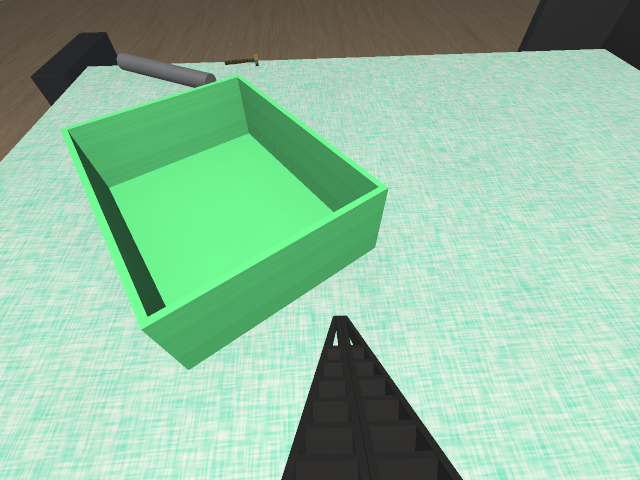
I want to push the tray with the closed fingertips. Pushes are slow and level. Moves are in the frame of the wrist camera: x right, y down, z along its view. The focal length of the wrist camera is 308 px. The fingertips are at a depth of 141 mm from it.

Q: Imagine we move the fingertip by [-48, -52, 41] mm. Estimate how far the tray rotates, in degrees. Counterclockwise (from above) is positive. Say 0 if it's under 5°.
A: 0

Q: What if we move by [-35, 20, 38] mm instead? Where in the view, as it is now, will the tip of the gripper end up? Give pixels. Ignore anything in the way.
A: [275, 337]

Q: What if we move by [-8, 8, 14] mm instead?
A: [322, 330]

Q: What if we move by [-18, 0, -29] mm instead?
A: [294, 341]
